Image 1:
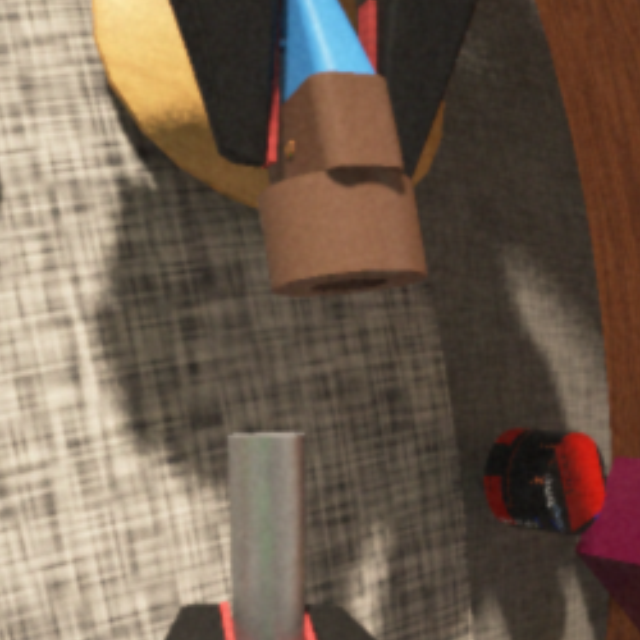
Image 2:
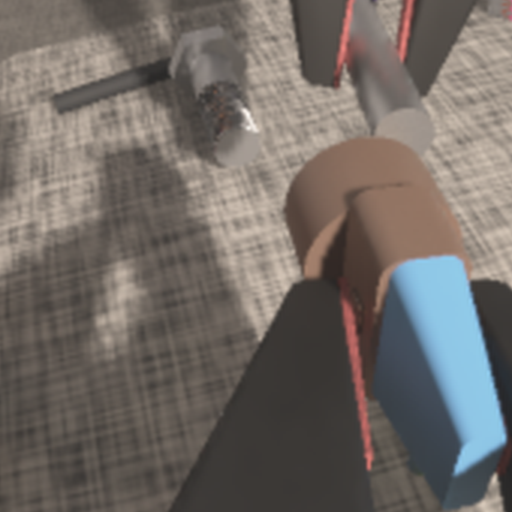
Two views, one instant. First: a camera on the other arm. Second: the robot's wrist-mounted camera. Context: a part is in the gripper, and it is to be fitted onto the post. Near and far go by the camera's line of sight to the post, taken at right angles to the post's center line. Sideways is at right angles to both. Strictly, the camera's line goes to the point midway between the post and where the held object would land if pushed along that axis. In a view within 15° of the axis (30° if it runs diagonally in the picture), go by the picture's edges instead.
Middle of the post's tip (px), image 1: x=266, y=434
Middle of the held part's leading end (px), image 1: x=349, y=285
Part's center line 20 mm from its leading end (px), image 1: x=328, y=157
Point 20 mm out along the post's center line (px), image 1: x=261, y=298
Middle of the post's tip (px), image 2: x=404, y=135
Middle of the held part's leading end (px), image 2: x=357, y=199
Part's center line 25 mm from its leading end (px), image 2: x=407, y=314
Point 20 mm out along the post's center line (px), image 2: x=433, y=203
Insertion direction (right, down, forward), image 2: [-0.07, -0.63, 0.77]
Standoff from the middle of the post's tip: 2.2 cm
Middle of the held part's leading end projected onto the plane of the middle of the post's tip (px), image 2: x=334, y=124
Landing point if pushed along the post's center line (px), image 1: x=354, y=433

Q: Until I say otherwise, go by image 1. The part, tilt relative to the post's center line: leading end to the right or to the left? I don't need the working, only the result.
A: Right

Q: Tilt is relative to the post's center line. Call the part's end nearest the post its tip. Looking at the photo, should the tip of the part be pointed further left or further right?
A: It should be pointed further left.

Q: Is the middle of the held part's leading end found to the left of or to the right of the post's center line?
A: Right

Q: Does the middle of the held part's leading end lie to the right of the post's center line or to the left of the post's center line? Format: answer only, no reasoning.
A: Right

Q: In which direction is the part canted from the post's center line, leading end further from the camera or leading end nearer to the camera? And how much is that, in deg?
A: Further, 1°

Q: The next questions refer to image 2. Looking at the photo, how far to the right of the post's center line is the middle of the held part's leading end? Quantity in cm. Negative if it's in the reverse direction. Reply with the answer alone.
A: -1.1

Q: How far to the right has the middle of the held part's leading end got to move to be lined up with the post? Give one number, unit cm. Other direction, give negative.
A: 1.1
